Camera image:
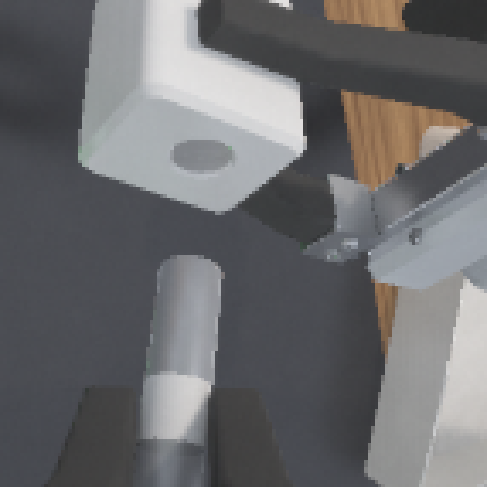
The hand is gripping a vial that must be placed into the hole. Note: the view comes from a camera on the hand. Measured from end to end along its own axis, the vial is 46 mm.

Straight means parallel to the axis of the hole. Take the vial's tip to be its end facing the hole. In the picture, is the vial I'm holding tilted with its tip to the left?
No
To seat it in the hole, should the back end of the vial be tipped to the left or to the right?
right
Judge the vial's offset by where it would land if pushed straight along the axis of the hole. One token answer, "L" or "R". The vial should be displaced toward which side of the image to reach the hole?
R
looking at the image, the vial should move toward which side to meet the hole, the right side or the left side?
the right side
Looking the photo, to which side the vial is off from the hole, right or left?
Left
